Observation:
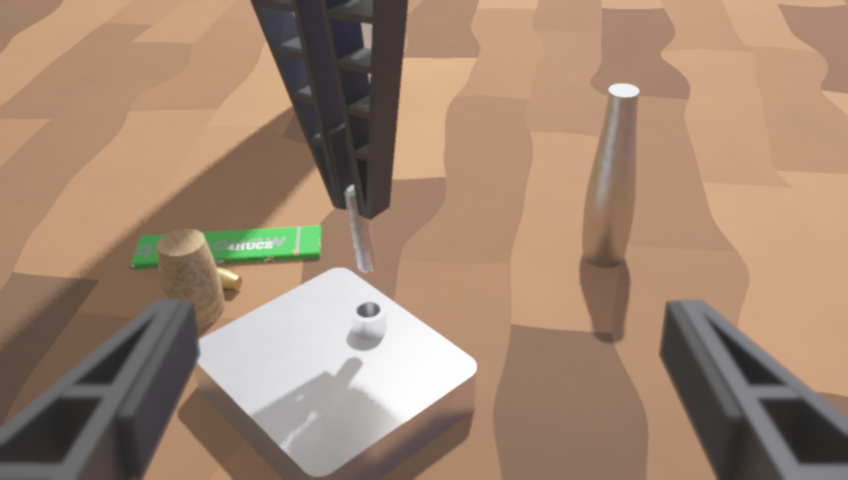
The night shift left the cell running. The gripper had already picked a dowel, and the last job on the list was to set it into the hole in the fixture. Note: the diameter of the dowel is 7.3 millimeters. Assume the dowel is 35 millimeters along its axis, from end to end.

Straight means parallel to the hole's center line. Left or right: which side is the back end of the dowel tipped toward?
Left
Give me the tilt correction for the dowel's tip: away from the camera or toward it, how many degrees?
Away from the camera, 4.3°
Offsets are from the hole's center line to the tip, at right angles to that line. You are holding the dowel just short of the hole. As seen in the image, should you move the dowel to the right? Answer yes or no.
No
